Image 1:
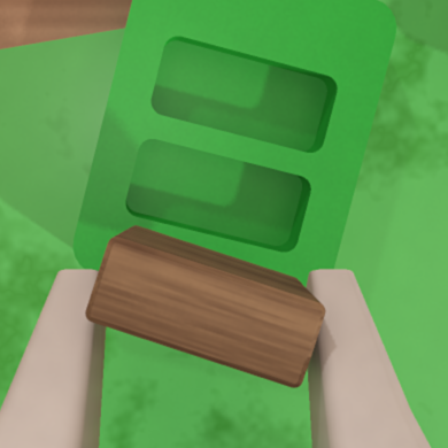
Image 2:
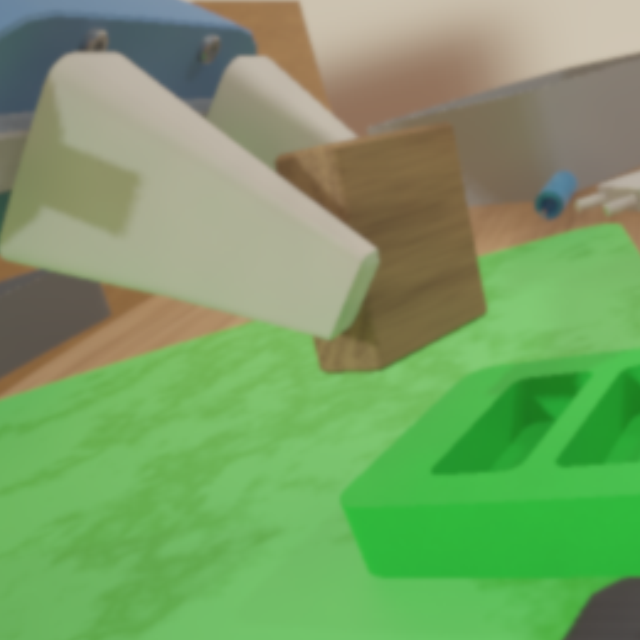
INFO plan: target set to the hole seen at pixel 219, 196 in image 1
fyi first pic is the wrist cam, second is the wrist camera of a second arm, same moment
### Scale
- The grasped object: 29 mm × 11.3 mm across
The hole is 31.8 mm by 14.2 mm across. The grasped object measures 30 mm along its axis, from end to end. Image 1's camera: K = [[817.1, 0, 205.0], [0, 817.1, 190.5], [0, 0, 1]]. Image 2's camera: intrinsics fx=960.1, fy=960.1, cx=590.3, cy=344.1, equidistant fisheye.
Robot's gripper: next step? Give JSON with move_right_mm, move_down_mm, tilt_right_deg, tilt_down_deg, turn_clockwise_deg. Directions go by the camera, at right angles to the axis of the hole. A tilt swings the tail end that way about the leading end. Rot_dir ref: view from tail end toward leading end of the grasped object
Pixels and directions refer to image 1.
{"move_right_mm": 3.6, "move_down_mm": -13.2, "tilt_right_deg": 5, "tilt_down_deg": 4, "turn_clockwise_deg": -4}
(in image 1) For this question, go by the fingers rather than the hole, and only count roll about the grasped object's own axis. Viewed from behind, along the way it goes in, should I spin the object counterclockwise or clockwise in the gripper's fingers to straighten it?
counterclockwise
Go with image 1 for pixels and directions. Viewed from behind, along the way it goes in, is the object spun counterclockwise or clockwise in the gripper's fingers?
clockwise
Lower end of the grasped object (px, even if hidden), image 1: (205, 284)
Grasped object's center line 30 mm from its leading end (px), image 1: (205, 312)
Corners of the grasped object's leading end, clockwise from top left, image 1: (134, 228), (295, 281), (276, 339), (115, 286)
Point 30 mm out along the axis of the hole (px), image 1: (240, 214)
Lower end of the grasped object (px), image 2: (409, 343)
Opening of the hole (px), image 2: (516, 419)
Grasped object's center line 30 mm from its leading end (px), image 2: (368, 139)
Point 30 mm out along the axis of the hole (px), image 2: (456, 218)
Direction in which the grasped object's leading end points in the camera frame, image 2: [0.17, 0.96, 0.24]
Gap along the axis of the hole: 0.0134 m
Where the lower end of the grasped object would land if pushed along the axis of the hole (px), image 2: (436, 425)
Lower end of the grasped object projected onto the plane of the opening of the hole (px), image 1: (199, 269)
